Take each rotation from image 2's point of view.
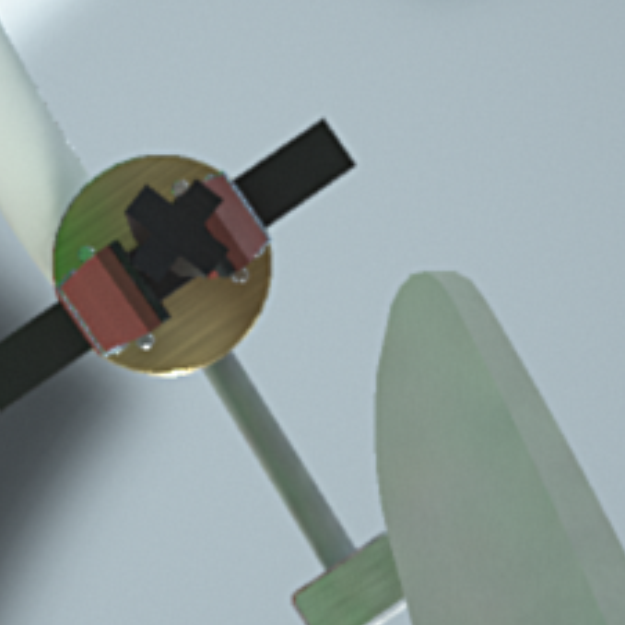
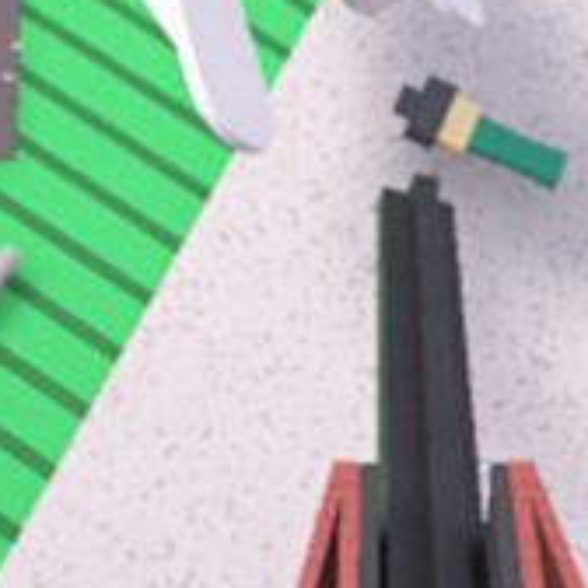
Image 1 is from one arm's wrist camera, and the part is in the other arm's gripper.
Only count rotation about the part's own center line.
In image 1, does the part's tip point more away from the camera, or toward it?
Toward

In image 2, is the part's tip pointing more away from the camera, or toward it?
Away

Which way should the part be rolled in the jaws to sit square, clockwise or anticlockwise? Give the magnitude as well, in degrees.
Anticlockwise, 17°
